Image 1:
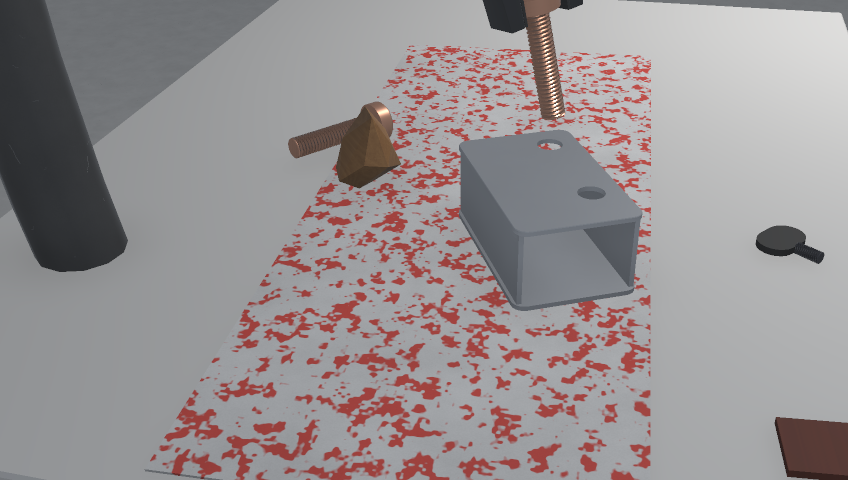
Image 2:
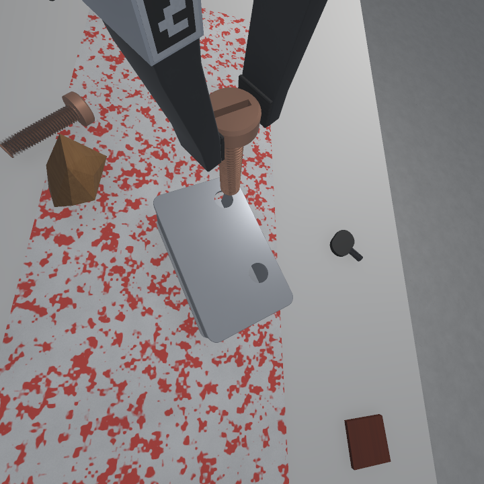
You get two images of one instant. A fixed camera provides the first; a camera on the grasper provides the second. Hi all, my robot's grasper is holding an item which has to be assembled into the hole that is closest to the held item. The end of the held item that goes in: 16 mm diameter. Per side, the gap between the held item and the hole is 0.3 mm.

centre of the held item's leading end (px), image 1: (553,115)
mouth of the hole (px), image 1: (549,144)
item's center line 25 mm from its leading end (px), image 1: (547,78)
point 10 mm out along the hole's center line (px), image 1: (550,130)
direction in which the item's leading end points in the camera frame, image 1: [0.22, 0.86, 0.47]
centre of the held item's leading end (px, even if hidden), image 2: (230,187)
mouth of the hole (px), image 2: (223,199)
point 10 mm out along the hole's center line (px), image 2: (226,193)
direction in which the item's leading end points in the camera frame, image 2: [-0.04, 0.30, 0.95]
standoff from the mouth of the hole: 19.8 mm
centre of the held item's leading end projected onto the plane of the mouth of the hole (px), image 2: (225,197)
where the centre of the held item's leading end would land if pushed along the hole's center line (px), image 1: (551,143)
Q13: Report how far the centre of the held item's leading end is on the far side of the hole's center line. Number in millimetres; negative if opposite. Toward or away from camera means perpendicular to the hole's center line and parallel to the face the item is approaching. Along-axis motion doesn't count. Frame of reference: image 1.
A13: 1.1
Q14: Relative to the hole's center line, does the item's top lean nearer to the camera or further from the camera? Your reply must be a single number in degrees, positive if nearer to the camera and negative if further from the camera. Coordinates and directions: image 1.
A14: 0
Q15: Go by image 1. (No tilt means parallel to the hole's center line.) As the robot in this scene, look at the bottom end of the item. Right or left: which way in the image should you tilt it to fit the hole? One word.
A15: left
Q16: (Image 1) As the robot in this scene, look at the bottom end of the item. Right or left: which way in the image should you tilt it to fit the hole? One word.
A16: left
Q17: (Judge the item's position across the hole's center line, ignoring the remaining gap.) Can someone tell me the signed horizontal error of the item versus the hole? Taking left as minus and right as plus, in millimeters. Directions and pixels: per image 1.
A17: +1.4 mm
